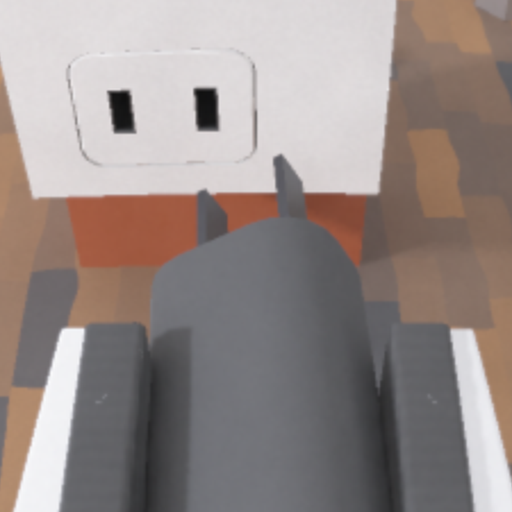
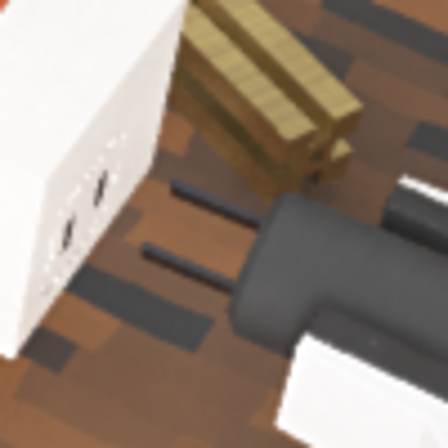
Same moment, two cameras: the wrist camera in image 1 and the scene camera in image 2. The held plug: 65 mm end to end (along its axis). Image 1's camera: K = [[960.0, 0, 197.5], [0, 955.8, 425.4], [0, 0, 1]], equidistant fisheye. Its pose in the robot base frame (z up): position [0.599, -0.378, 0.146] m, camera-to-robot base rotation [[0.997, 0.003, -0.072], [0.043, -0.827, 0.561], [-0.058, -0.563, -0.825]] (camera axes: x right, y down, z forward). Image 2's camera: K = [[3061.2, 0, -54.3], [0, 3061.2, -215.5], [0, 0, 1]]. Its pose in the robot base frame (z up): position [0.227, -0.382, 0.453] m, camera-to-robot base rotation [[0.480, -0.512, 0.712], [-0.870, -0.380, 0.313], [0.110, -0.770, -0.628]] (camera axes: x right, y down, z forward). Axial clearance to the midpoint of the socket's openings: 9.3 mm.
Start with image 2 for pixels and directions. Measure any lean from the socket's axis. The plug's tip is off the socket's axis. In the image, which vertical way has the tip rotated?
Down
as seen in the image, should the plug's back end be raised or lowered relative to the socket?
it should be lowered.
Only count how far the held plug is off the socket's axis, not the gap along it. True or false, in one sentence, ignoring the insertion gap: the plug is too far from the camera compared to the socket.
True, it is too far from the camera.
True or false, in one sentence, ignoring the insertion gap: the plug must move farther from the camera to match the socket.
False, it must not move farther from the camera.
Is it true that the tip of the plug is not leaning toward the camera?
No
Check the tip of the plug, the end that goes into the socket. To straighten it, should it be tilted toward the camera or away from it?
Away from it
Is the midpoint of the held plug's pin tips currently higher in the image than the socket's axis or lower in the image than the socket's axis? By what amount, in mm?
Higher, 4.5 mm
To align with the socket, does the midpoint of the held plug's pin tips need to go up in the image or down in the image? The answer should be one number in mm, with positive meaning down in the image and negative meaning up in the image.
4.5
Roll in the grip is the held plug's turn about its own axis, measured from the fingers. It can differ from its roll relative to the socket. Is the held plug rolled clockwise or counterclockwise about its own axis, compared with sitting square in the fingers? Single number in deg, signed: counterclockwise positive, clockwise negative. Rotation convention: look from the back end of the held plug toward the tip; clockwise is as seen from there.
29
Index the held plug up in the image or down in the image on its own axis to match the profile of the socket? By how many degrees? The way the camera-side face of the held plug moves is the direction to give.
Up, 29 degrees
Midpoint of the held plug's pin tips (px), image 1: [249, 184]
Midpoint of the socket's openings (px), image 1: [164, 110]
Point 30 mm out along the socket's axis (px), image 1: [148, 251]
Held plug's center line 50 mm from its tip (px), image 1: [267, 478]
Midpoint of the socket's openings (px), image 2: [84, 211]
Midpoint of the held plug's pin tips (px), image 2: [156, 217]
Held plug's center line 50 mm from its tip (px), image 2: [417, 329]
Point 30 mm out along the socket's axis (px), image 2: [238, 285]
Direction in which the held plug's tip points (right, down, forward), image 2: [-0.89, -0.35, 0.28]
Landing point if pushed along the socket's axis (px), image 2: [110, 195]
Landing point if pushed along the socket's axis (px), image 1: [249, 145]
